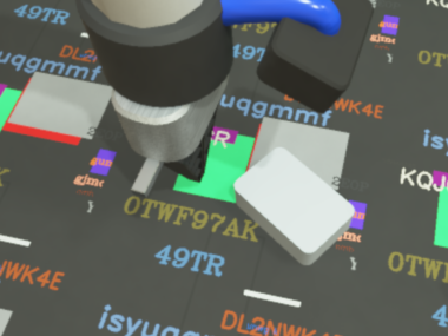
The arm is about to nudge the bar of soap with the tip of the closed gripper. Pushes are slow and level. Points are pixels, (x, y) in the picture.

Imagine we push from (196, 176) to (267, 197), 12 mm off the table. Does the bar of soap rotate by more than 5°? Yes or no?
No
